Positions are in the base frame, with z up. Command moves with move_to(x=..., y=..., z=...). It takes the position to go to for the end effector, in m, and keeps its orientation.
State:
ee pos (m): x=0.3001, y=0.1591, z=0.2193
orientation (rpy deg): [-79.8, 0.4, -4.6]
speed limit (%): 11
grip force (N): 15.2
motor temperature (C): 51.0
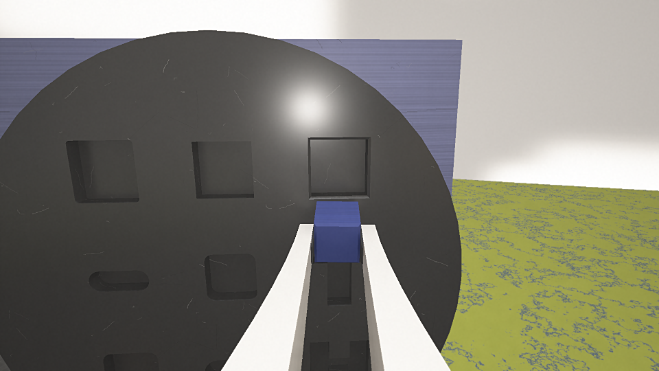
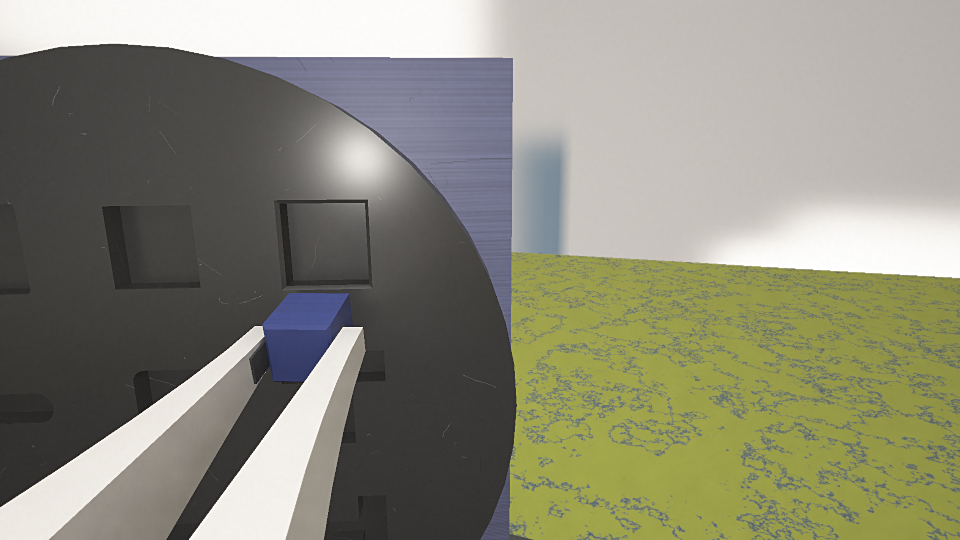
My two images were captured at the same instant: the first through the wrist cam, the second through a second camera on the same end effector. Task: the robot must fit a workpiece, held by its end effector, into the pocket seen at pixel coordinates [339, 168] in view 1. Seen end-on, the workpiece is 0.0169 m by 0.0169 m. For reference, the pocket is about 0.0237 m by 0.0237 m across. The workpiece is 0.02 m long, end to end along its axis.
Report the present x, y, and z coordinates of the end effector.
x=0.3001, y=0.1591, z=0.2193
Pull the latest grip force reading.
15.2 N
